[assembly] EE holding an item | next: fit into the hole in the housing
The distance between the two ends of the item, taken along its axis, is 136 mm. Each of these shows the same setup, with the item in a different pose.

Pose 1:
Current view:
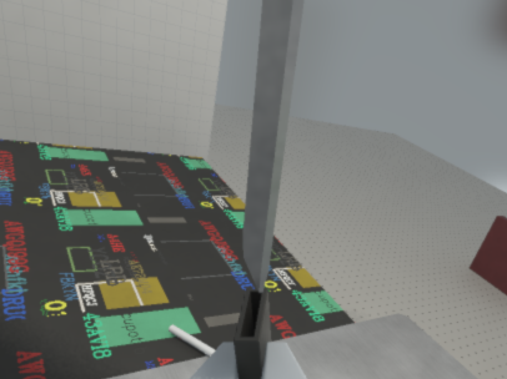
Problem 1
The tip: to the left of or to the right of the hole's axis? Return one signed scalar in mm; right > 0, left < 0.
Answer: 1.3

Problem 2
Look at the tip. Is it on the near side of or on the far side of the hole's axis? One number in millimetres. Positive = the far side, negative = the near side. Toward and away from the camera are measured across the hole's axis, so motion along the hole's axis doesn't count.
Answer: 7.8
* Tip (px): (252, 273)
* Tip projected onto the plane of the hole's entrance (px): (254, 297)

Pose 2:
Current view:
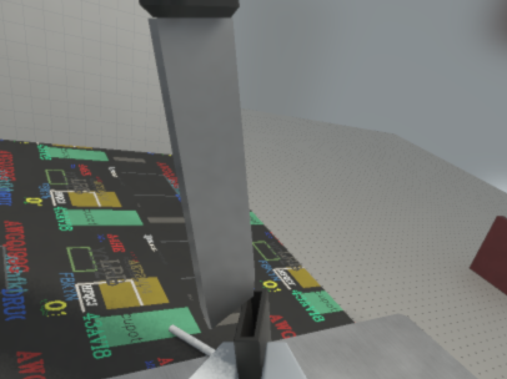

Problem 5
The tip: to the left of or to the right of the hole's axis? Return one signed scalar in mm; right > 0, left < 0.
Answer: -5.8

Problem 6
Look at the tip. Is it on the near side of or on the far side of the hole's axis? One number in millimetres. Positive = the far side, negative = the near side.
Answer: 1.6
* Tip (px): (232, 311)
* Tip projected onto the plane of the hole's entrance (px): (232, 311)
